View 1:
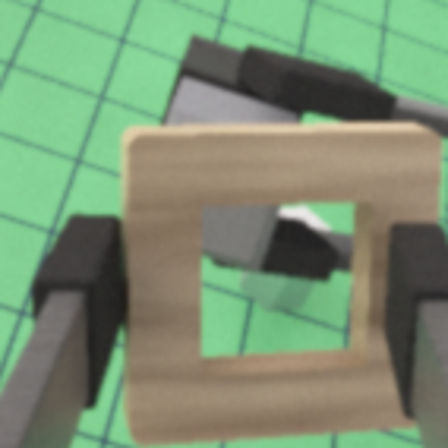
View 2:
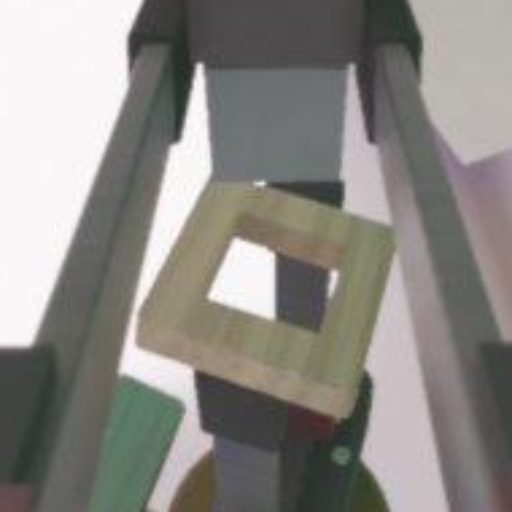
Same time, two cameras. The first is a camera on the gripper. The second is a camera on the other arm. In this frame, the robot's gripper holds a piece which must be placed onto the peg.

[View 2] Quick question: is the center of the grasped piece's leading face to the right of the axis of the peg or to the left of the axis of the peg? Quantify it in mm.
0.0 mm
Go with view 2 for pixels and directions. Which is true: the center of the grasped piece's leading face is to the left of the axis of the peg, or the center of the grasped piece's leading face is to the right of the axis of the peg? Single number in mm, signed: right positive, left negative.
0.0
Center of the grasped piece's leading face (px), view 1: [273, 274]
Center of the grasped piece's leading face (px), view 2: [277, 269]
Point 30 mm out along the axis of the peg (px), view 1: [204, 256]
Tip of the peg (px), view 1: [214, 196]
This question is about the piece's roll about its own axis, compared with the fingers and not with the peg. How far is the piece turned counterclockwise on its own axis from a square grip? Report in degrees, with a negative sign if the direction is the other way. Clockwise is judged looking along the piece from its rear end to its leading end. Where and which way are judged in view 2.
1
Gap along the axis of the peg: 28.2 mm
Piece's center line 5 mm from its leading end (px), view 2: [273, 287]
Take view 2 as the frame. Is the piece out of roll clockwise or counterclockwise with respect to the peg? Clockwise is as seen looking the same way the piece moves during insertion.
Counterclockwise
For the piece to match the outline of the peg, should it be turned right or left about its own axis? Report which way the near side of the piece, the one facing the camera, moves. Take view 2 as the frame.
Right
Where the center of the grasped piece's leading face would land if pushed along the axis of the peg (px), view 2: [276, 183]
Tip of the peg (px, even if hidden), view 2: [276, 137]
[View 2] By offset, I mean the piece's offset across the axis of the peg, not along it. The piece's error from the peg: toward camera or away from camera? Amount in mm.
Toward camera, 9.7 mm.
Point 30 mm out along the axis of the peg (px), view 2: [276, 230]
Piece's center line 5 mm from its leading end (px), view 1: [281, 283]
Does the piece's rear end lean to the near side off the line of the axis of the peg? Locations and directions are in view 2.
Yes
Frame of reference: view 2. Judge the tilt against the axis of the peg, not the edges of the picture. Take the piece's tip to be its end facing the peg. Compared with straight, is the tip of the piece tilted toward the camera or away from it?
The tip is tilted 11° away from the camera.
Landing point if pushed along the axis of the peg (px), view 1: [272, 215]
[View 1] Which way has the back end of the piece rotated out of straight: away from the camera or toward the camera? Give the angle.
Toward the camera, 6°
